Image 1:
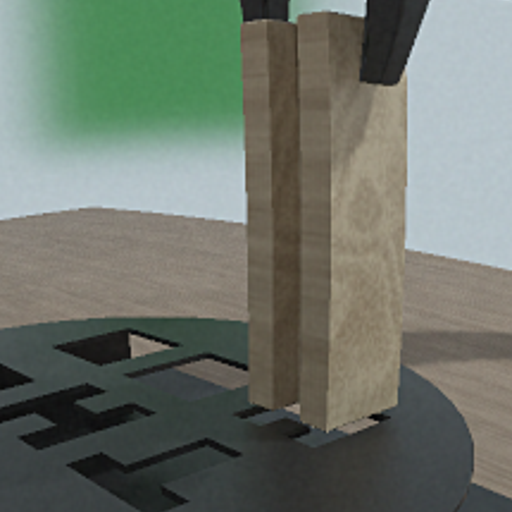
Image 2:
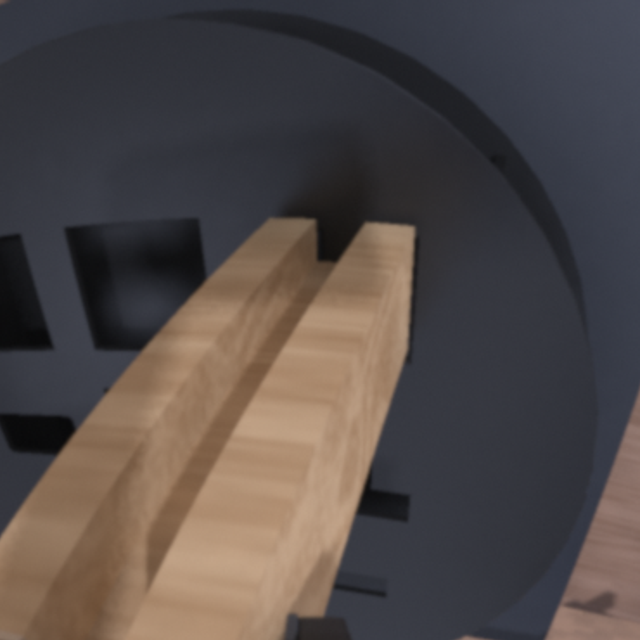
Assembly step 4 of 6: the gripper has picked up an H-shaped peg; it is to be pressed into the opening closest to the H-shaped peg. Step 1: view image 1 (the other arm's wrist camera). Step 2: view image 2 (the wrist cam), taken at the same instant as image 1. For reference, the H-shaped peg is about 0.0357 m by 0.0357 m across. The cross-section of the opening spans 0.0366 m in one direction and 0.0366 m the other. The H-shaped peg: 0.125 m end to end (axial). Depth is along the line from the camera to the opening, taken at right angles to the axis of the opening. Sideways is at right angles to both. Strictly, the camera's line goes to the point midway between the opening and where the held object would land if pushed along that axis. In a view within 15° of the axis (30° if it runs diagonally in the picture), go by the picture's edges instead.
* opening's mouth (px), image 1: [311, 415]
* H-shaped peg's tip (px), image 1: [323, 404]
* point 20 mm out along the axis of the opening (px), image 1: [313, 358]
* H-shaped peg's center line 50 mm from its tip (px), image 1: [326, 257]
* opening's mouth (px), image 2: [342, 296]
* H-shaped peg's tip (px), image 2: [341, 283]
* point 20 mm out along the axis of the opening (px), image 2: [322, 330]
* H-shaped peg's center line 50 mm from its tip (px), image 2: [282, 385]
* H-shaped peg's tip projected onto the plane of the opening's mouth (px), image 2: [344, 279]
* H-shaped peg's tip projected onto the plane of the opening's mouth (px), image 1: [323, 412]
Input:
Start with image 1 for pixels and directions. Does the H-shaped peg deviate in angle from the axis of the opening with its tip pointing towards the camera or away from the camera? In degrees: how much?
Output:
0°
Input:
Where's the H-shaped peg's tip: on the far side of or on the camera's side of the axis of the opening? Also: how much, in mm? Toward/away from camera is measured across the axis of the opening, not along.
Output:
far side, 3 mm
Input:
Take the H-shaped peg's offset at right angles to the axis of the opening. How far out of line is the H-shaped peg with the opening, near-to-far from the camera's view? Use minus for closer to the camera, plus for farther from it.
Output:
+3 mm
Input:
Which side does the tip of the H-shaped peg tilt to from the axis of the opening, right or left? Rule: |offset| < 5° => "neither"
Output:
neither
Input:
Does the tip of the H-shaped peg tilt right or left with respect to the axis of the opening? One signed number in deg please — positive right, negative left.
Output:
0
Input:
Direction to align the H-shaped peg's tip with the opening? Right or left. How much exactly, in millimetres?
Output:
left, 4 mm
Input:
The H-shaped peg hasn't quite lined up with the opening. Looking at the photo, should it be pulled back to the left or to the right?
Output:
It should be pulled back to the left.
